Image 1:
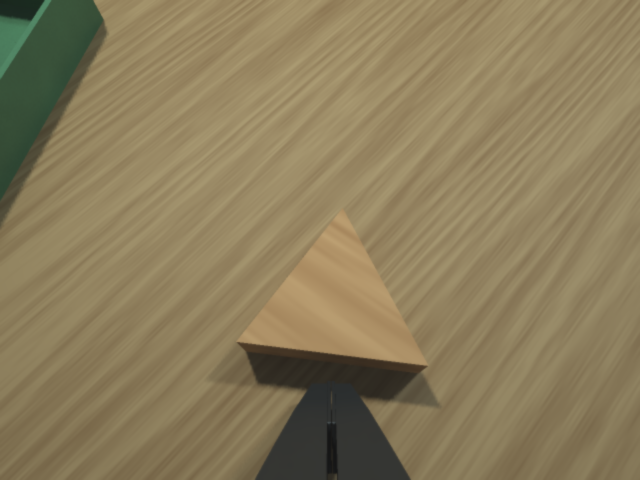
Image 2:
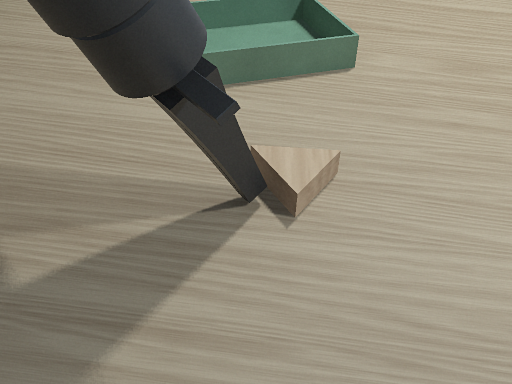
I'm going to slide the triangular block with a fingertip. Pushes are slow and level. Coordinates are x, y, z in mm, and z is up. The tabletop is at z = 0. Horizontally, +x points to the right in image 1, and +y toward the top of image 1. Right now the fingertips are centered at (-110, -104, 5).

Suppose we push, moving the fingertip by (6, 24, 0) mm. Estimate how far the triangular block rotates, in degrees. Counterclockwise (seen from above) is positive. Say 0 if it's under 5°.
14

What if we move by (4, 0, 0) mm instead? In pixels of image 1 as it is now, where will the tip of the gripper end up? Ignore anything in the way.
(342, 403)
